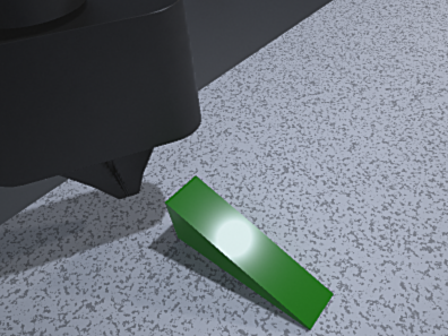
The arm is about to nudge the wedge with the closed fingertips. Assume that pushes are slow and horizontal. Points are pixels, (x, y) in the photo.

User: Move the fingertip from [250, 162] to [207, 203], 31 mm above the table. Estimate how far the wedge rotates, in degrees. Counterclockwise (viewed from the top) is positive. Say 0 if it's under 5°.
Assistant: 16
